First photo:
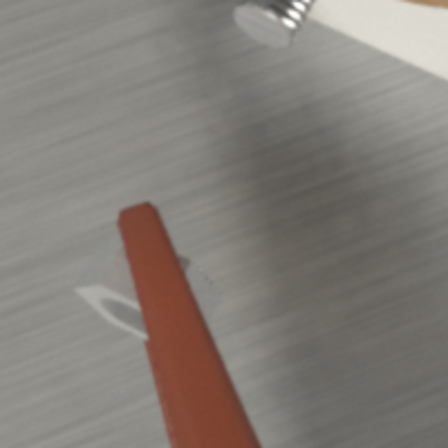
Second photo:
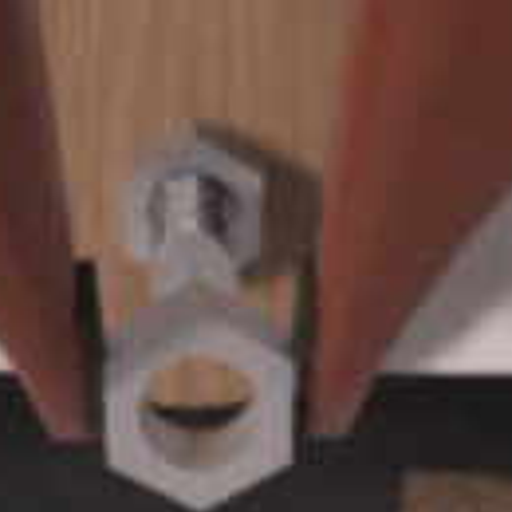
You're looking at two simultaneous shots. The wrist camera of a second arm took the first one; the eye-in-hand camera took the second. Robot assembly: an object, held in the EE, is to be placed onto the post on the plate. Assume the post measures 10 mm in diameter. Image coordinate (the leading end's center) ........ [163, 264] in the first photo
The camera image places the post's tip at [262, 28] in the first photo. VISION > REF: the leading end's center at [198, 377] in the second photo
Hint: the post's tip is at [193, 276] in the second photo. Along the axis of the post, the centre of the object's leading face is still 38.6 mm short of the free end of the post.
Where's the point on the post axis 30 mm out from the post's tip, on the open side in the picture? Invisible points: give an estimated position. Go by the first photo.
[167, 199]
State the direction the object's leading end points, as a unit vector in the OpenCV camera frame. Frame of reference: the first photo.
[0.45, -0.82, 0.36]
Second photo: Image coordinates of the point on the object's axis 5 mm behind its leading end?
[198, 398]
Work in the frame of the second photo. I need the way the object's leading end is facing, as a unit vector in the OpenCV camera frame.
[0.00, -0.54, 0.84]
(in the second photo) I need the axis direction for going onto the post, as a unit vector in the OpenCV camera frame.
[0.00, -0.54, 0.84]
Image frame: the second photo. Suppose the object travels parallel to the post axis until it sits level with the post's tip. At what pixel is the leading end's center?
[196, 241]
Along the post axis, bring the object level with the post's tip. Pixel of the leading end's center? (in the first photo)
[286, 40]
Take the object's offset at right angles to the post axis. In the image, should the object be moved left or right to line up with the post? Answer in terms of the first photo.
Left
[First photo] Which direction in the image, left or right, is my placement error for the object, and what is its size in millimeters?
Right, 4 mm
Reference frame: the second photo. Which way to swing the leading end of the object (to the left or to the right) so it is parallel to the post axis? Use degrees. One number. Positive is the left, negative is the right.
0
